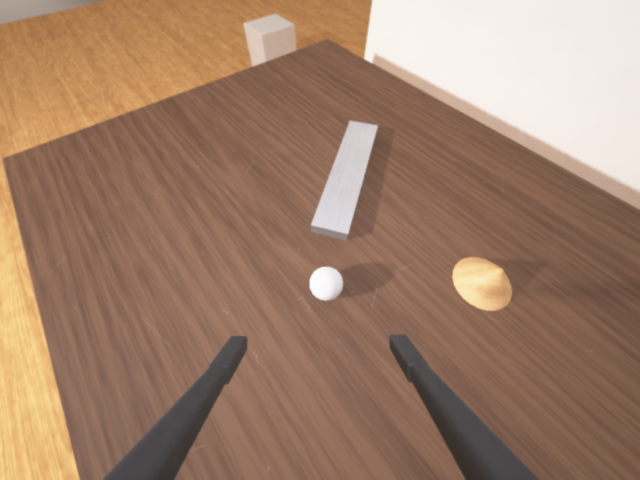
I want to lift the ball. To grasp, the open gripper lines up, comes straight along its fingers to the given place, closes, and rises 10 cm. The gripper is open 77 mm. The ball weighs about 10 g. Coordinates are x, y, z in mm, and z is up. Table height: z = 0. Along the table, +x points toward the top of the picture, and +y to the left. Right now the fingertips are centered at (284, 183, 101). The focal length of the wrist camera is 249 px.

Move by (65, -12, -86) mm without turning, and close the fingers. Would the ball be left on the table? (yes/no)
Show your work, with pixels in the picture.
Open fingertips: (291, 285) and (370, 284)
Their height above the table: 15 mm
Way in: clear.
The fingers overlap it by 16 mm from their tips.
Width at the pads: 32 mm
Once gripped, the pads press on it head-on.
Weight: about 10 g
Center of mass: (326, 283)
The pads can hold that.
Answer: no
